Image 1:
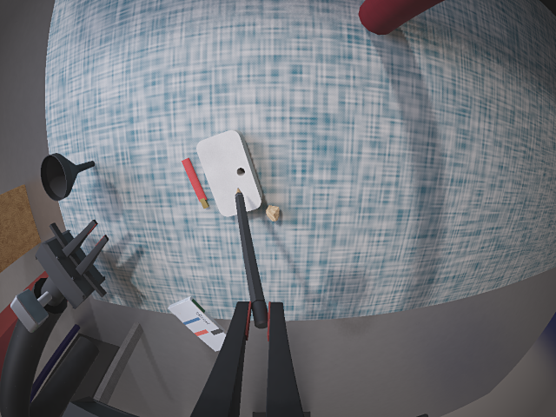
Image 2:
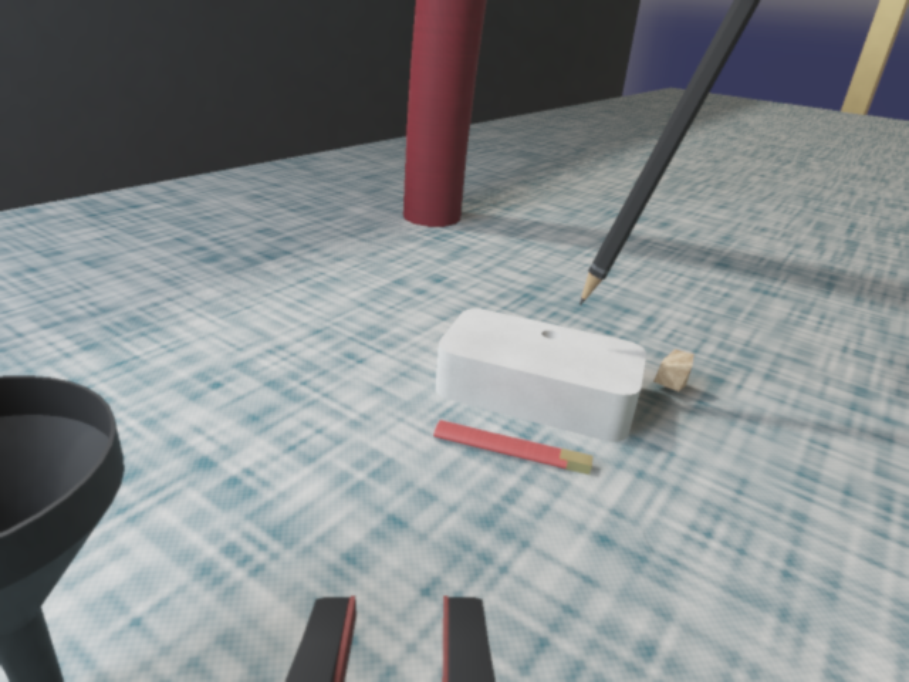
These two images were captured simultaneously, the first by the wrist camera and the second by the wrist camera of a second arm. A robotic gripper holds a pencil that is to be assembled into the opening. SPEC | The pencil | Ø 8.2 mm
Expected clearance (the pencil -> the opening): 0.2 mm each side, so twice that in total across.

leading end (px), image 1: [238, 187]
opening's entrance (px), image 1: [240, 171]
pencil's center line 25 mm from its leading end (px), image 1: [240, 201]
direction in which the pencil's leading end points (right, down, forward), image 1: [-0.21, -0.55, 0.80]
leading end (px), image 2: [579, 305]
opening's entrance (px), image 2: [550, 334]
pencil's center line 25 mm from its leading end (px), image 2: [608, 253]
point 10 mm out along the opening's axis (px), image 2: [553, 314]
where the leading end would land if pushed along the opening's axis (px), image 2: [572, 343]
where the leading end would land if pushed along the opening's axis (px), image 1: [240, 182]
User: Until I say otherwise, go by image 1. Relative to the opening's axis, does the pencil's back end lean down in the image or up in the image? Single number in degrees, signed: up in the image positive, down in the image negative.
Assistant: -13
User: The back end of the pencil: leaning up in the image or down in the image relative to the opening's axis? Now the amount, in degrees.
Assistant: 13° down
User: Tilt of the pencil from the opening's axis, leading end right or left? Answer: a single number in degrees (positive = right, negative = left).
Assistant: -12
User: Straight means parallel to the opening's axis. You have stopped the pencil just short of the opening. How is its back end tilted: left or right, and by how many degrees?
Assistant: Right, 12°
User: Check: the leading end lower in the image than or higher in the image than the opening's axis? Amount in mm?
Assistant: 11.3 mm lower
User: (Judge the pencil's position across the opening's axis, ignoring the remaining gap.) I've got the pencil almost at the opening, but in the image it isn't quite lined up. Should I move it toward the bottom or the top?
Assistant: top
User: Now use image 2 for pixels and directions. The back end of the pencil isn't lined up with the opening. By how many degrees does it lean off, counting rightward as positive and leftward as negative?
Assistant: +17°
